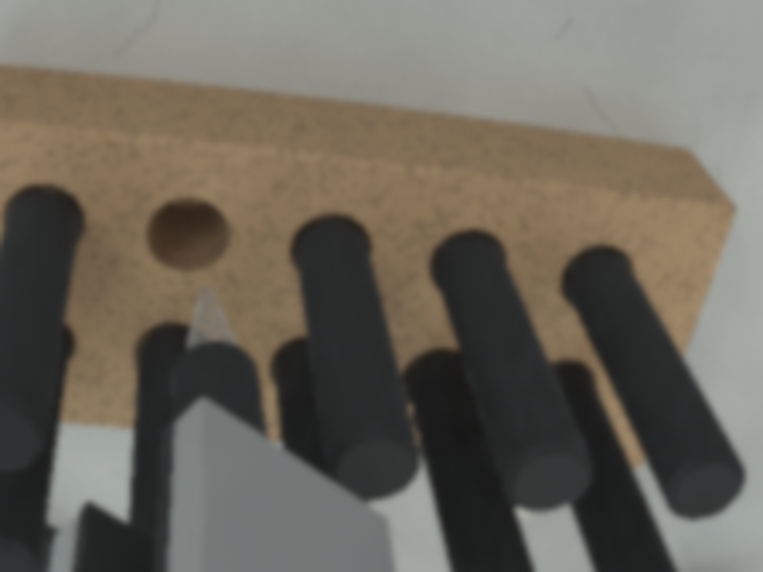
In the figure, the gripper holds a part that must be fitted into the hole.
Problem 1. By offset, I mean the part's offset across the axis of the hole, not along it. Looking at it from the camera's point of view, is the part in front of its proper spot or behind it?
behind
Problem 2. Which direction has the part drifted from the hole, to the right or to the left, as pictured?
It has drifted to the right.
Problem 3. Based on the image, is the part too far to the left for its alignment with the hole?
No
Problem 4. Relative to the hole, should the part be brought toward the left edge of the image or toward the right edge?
It should be brought toward the left edge.
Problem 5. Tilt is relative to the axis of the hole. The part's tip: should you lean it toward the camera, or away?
toward
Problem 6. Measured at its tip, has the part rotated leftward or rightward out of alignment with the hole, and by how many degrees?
Leftward, 1.9°
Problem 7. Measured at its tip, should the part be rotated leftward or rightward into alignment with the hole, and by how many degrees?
Rightward, 1.9°
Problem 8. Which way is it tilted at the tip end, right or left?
left
